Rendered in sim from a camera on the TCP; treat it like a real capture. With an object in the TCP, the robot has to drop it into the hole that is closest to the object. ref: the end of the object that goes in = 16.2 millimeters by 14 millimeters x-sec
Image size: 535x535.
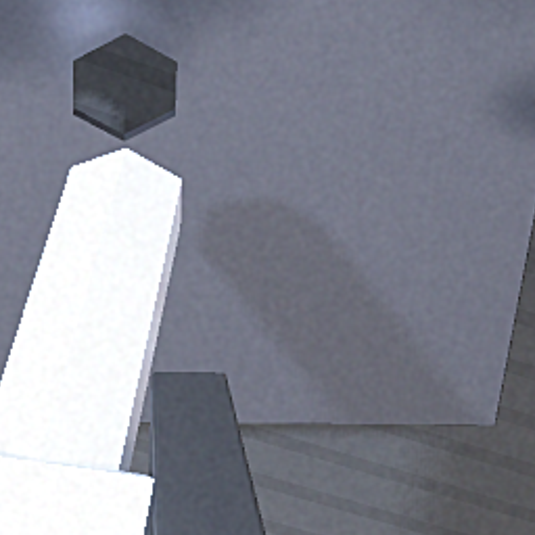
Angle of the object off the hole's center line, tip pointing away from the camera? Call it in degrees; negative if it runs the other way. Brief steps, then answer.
If it were straight, the object would be seen about 30° from end-on
It's seen about 42° from end-on
Its tail end leans 42 - 30 = 12° away from the camera, so its tip points towards the camera
=> -12
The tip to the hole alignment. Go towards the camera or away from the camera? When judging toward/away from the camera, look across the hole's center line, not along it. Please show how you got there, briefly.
Tip at [126, 197], hole at [124, 88]
Gap along the axis ≈ 19.5 mm
Pushed straight in, it lands at [126, 128]
Its miss has a component of 40.2 px away from the camera
Scale that way ≈ 6.43 px/mm
Offset = 40.2 / 6.43 = 6.3 mm
=> Towards
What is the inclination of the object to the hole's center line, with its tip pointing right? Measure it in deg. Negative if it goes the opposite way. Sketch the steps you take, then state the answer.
Tip at [126, 197]
30 mm back along its center line: [78, 377]
If it were straight, that would be at [126, 338]
The difference has a component of 48.6 px left
At about 9.32 px/mm, that's 48.6 / 9.32 = 5.2 mm
Its tail end leans asin(5.2 / 30) = 10° that way, so its tip points right
=> 10
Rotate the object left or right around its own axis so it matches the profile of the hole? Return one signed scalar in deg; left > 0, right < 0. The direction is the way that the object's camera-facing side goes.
0
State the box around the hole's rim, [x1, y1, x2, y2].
[73, 36, 177, 138]
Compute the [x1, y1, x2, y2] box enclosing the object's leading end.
[71, 150, 181, 241]
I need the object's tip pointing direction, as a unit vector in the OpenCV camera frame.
[0.16, -0.62, 0.77]
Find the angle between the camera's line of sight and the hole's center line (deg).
25°
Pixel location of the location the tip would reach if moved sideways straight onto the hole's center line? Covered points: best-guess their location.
[124, 154]
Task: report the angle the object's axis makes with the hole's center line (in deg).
15°
